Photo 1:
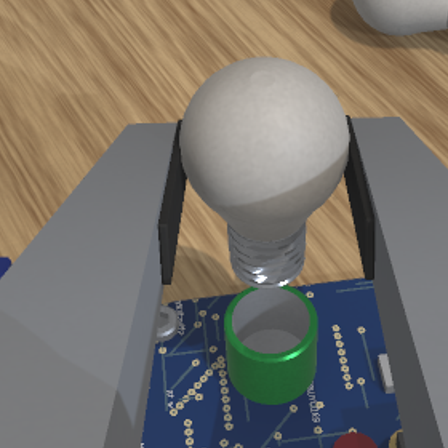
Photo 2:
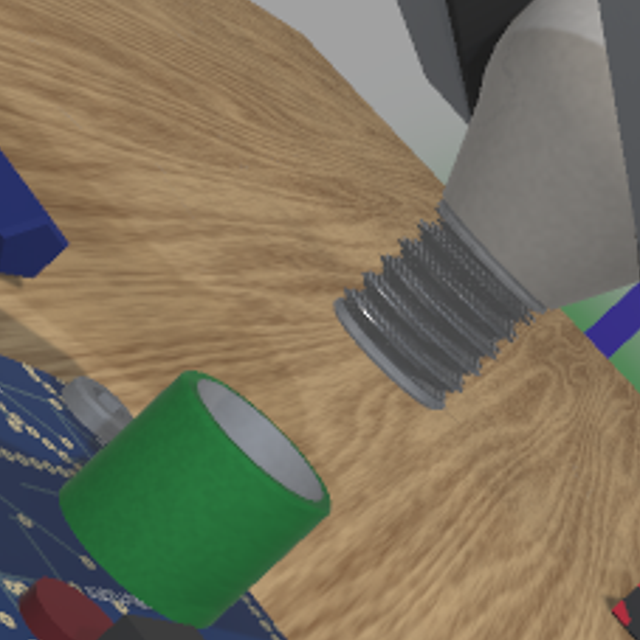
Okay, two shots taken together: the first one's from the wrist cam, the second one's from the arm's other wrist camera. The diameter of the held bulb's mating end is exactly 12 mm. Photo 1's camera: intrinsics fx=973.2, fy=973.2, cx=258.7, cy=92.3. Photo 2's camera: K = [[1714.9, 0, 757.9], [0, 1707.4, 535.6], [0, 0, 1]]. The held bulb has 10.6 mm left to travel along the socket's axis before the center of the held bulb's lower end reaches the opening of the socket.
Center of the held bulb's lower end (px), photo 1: (267, 259)
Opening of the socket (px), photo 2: (261, 440)
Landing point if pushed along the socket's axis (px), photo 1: (268, 300)
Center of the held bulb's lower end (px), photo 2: (385, 358)
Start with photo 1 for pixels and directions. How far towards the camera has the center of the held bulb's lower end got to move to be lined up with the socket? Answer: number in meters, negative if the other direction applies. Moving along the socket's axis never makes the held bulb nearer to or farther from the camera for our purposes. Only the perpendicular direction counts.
0.0037
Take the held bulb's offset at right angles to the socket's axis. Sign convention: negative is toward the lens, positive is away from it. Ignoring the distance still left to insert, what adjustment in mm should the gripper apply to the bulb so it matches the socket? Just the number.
-3.7
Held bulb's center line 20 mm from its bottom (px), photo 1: (265, 172)
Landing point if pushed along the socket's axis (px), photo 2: (286, 451)
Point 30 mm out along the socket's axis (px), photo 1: (267, 195)
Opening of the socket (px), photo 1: (270, 319)
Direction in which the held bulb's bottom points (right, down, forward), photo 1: [0.02, 0.74, 0.68]
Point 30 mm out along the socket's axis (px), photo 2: (549, 168)
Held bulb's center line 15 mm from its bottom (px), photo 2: (526, 226)
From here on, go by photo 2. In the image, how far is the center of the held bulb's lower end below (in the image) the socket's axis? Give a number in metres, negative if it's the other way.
0.0019
